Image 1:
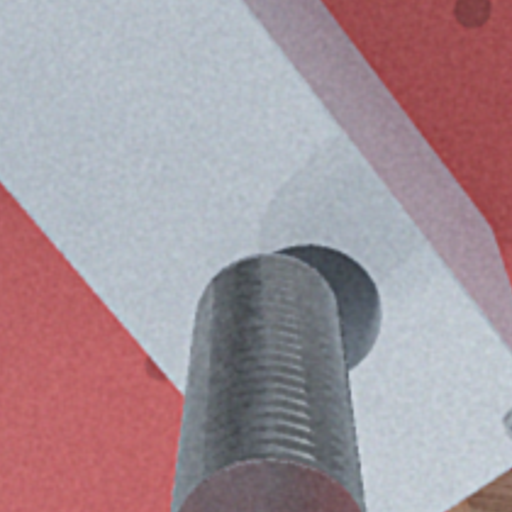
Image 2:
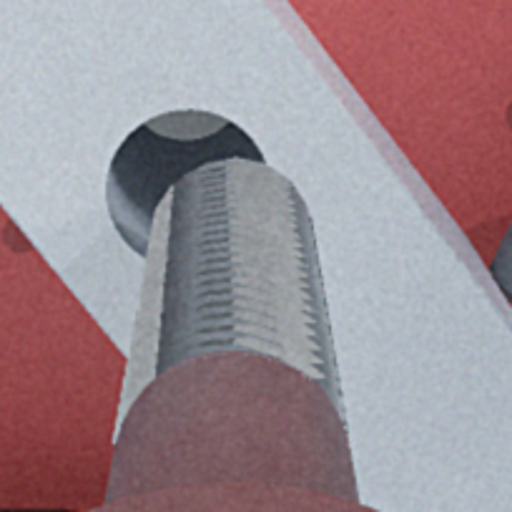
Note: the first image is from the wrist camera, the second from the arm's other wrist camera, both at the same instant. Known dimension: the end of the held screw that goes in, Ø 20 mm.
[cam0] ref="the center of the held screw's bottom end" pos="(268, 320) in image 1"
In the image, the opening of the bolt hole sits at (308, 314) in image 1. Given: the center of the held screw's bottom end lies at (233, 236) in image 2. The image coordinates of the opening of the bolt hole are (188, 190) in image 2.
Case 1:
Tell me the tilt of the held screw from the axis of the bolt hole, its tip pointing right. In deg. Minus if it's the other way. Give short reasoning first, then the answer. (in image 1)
Tip at (268, 320)
50 mm back along its center line: (269, 483)
If it were straight, that would be at (252, 488)
The difference has a component of 16.0 px right
At about 9.57 px/mm, that's 16.0 / 9.57 = 1.7 mm
Its rear end leans asin(1.7 / 50) = 2° that way, so its tip points left
Answer: -2

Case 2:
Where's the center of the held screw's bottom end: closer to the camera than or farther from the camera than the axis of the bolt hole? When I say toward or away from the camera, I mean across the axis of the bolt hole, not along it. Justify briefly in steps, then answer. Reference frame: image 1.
Image 1: tip at (268, 320), bolt hole at (308, 314)
Image 2: tip at (233, 236), bolt hole at (188, 190)
Let g be the gap along the axis, d the offset away from image 1's camera, and s the offset to the right in image 1
s ≈ -5.5 mm
In image 1 it looks 0.8 mm out along the axis: 0.35 g + 0.94 d + 0.03 s = 0.8
In image 2 it looks 5.6 mm out along the axis: 0.25 g - 0.97 d - 0.07 s = 5.6
Solving: g = 10.2 mm, d = -2.8 mm
Answer: closer
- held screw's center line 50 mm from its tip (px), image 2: (232, 395)
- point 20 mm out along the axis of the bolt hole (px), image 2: (189, 234)
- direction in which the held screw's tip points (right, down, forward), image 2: [-0.02, -0.19, 0.98]
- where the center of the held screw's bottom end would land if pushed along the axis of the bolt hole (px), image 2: (230, 213)
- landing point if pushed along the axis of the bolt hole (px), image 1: (270, 294)

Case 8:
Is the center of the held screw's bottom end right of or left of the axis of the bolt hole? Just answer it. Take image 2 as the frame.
right

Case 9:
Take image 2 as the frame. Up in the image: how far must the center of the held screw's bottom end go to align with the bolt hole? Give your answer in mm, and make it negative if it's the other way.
3.1

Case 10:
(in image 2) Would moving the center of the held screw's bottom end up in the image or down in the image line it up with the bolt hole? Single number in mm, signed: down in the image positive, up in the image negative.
-3.1
